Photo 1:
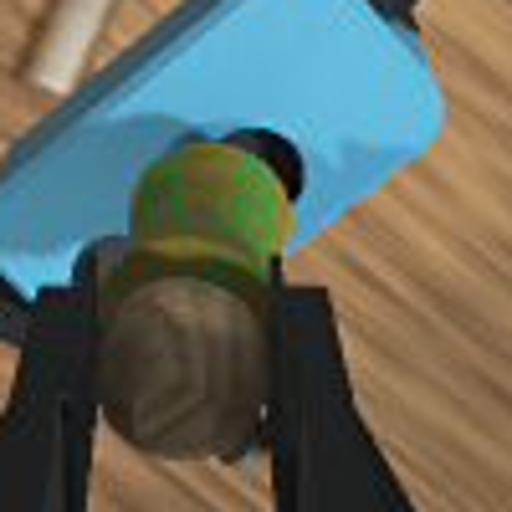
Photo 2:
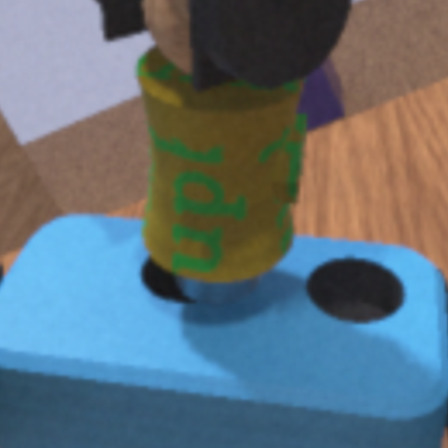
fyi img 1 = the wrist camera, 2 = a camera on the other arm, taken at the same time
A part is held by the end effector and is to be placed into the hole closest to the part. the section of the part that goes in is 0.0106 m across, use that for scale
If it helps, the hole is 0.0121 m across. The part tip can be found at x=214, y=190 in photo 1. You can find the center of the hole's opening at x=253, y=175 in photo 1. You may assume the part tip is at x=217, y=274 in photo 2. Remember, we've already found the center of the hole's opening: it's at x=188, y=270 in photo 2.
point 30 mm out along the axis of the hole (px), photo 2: x=180, y=51
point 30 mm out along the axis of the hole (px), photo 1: x=257, y=318
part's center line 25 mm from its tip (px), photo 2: x=220, y=97
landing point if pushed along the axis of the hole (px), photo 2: x=217, y=284

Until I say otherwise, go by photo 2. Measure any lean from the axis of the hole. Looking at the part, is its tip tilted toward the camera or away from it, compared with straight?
away

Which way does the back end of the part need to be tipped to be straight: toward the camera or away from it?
The back end needs to be tipped away from the camera.

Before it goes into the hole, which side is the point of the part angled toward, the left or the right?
It's angled toward the left.

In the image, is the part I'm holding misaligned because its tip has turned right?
No
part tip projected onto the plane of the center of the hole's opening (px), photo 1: x=214, y=184

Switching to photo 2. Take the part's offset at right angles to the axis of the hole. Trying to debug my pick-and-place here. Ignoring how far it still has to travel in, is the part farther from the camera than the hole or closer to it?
Closer

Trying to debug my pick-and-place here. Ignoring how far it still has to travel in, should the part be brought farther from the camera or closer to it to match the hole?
Farther
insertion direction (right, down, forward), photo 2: [0.00, 0.90, 0.43]
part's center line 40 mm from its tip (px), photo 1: x=175, y=400

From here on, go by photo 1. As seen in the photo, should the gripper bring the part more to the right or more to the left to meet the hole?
It should bring it more to the right.

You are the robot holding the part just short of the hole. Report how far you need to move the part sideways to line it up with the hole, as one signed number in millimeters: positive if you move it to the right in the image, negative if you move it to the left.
+4.5 mm
